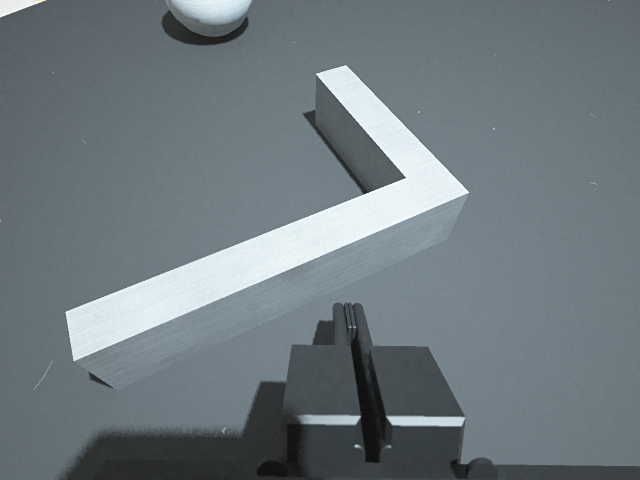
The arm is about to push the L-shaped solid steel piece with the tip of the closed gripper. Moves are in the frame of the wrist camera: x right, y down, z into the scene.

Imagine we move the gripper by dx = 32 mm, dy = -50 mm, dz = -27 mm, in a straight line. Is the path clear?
Yes.

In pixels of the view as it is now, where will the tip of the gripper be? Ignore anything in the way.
(469, 174)

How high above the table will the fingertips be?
64 mm

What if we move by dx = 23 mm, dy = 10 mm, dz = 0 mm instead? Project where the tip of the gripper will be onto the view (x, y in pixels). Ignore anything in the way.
(414, 364)

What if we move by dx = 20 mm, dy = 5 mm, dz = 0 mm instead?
(405, 347)
